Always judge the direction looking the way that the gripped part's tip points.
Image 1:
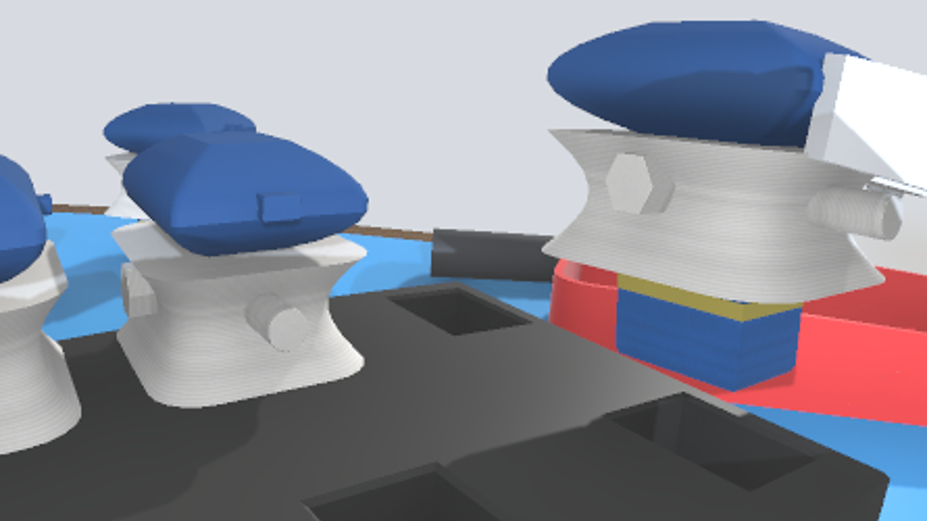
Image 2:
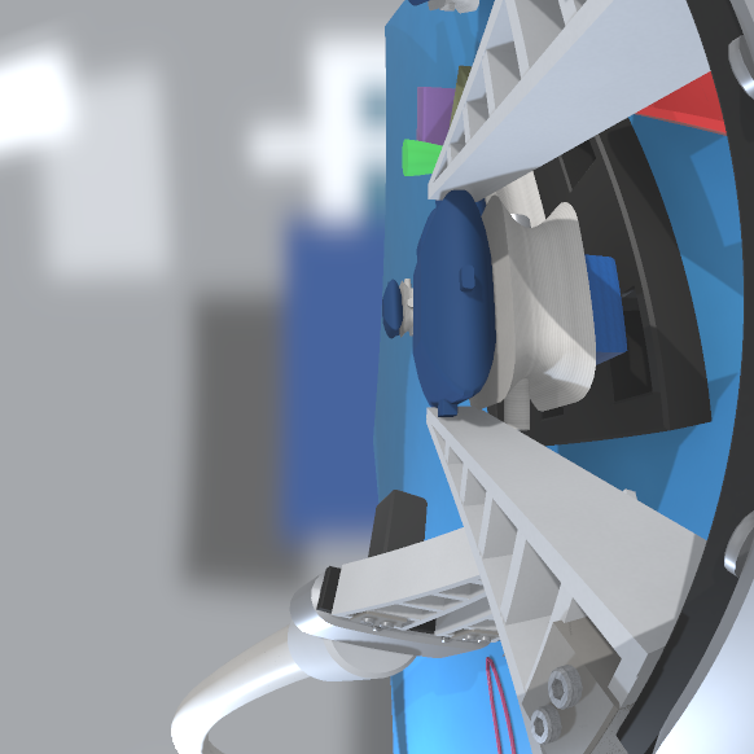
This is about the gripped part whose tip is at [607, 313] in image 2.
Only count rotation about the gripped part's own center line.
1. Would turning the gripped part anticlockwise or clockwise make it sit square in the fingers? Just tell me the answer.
clockwise
